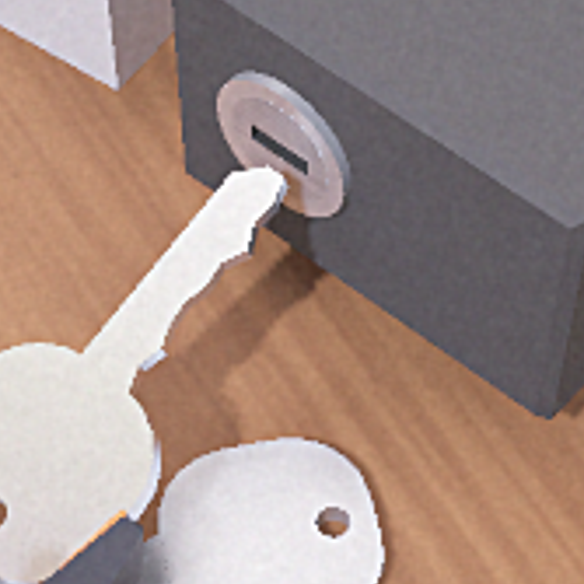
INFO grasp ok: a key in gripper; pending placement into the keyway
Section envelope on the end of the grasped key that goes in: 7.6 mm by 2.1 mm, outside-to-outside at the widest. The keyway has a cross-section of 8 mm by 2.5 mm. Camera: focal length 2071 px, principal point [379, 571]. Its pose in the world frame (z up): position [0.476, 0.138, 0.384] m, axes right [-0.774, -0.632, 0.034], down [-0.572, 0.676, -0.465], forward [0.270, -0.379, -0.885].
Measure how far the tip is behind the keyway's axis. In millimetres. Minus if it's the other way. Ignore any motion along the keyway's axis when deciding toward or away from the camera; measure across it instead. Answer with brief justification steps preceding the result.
Tip at [277, 176], keyway at [279, 149]
Gap along the axis ≈ 3.2 mm
Pushed straight in, it lands at [297, 158]
Its miss has a component of 7.3 px toward the viewer
Scale that way ≈ 4.45 px/mm
Offset = 7.3 / 4.45 = 1.6 mm
=> -1.6
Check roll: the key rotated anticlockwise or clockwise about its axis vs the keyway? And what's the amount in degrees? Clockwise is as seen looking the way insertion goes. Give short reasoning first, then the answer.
Across its tip, its midline runs from [269, 170] to [285, 182]
Matched to the keyway, that would run from [269, 170] to [285, 182]
So it's rolled about 0°
=> 0 degrees
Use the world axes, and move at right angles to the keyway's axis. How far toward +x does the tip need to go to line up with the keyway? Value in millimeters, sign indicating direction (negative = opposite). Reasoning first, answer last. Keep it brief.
Move toward the bottom of the picture ≈ -1.9 mm, along [-0.88, 0.00, -0.47]
Move away from the viewer ≈ 1.6 mm, along [0.47, 0.00, -0.88]
x: -1.9 × -0.88 + 1.6 × 0.47 = 2.4 mm
=> 2.4
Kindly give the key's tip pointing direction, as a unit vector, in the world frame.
[-0.03, -0.94, 0.33]
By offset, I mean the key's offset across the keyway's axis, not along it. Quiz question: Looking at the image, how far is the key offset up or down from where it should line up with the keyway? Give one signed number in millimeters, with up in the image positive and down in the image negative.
-1.9 mm
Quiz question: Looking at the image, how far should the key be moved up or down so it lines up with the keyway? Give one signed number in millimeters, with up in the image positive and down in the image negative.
+1.9 mm
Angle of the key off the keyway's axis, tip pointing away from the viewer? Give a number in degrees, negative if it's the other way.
-18
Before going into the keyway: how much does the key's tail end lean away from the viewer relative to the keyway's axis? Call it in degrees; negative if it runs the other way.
18
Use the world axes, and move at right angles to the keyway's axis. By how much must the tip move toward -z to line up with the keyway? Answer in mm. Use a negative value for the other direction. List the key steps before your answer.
Move toward the bottom of the picture ≈ -1.9 mm, along [-0.88, 0.00, -0.47]
Move away from the viewer ≈ 1.6 mm, along [0.47, 0.00, -0.88]
z: -1.9 × -0.47 + 1.6 × -0.88 = -0.5 mm
=> 0.5
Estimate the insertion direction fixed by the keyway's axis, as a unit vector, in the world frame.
[0.00, -1.00, 0.00]
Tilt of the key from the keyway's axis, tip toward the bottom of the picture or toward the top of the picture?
Up
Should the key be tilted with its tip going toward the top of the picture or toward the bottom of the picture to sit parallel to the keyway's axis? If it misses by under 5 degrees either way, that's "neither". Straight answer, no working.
Down
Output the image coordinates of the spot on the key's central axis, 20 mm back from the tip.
[159, 319]
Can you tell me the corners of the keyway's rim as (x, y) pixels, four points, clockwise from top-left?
[251, 123], [307, 161], [307, 176], [252, 138]
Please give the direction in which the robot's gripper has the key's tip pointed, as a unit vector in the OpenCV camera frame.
[0.63, -0.77, 0.06]
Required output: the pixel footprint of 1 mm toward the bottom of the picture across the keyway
9.4
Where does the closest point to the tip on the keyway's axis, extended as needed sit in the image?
[260, 167]
